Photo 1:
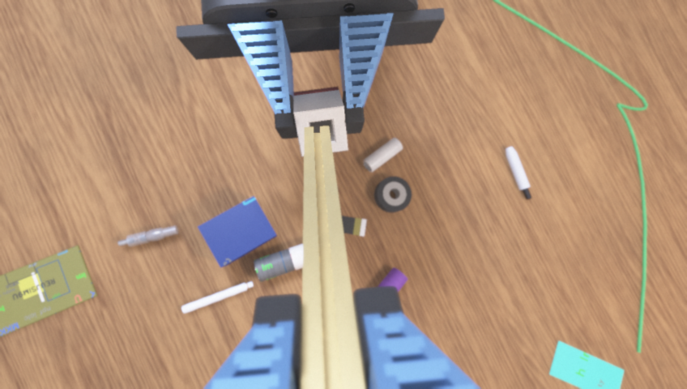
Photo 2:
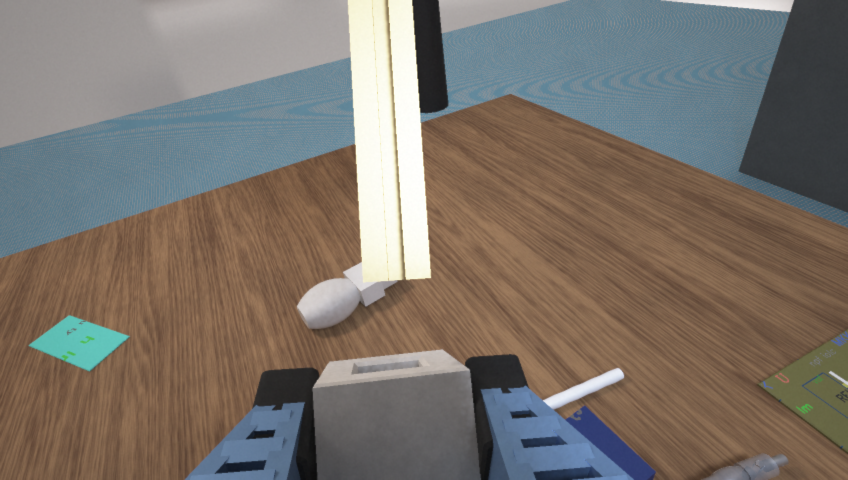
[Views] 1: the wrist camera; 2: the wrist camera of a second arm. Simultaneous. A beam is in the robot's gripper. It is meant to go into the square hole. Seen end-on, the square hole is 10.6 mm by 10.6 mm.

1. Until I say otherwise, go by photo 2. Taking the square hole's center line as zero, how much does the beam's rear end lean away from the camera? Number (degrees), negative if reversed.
-1.9
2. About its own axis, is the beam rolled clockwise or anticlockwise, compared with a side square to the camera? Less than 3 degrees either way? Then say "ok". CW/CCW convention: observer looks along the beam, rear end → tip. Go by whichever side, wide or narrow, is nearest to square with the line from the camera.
ok
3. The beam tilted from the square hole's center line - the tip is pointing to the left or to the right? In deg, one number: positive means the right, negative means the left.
-1.2
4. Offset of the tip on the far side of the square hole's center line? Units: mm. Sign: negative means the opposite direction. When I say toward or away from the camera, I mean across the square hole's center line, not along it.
-4.2
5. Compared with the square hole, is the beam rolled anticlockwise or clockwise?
Clockwise
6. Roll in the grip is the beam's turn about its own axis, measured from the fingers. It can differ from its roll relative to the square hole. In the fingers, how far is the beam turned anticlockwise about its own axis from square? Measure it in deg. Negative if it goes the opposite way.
0.0
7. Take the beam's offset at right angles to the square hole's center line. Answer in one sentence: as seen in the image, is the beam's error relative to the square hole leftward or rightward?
Its error is rightward.
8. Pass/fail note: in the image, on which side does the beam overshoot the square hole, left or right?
Right
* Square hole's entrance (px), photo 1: [321, 132]
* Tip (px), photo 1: [317, 137]
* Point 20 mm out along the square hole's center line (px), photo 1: [324, 153]
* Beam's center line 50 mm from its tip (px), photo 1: [321, 208]
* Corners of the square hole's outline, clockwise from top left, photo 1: [308, 123], [332, 120], [334, 141], [311, 144]
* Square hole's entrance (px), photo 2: [389, 364]
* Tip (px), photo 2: [397, 280]
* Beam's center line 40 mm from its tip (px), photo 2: [382, 40]
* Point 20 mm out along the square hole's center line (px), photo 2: [380, 243]
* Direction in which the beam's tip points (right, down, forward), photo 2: [0.07, 0.99, -0.10]
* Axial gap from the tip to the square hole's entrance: 13.4 mm
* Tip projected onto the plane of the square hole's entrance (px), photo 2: [404, 366]
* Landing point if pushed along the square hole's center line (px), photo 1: [315, 124]
